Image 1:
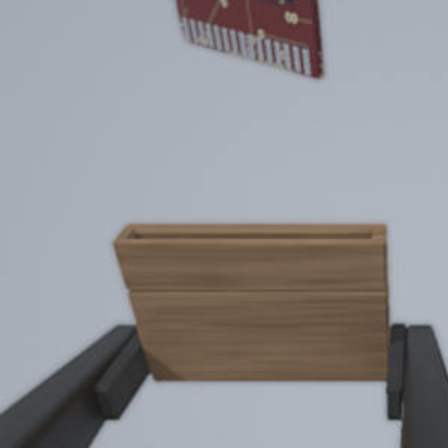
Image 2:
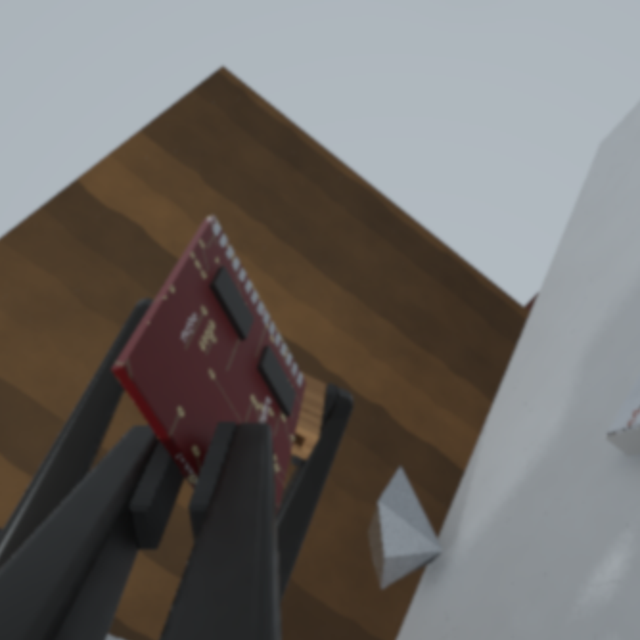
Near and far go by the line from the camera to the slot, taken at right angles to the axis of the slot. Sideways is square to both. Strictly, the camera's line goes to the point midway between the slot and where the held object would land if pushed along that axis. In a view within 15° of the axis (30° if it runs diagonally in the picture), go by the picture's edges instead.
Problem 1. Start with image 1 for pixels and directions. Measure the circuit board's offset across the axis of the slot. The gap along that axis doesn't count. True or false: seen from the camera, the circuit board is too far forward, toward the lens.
False
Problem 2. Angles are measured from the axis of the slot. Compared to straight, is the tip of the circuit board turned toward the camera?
No
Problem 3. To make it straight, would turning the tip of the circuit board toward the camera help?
Yes
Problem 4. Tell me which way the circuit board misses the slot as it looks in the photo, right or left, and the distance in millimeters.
Right, 3 millimeters
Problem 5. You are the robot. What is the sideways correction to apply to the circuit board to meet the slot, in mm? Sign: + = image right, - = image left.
-3 mm
